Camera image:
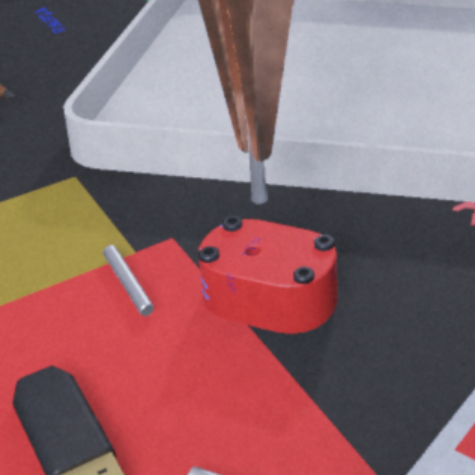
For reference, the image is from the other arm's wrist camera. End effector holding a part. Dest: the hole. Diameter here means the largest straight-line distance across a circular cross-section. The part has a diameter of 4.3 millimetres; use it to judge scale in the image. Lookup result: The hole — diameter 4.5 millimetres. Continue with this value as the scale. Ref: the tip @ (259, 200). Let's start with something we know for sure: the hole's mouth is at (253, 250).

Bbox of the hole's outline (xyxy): [245, 245, 260, 255]
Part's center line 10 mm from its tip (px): (257, 170)
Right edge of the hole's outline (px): (260, 249)
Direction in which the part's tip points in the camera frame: [0.01, 0.89, 0.45]
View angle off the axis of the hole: 52°
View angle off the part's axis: 55°
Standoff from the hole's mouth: 17.0 mm
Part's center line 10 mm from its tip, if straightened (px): (257, 170)
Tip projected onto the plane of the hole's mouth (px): (262, 247)
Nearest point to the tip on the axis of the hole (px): (249, 202)
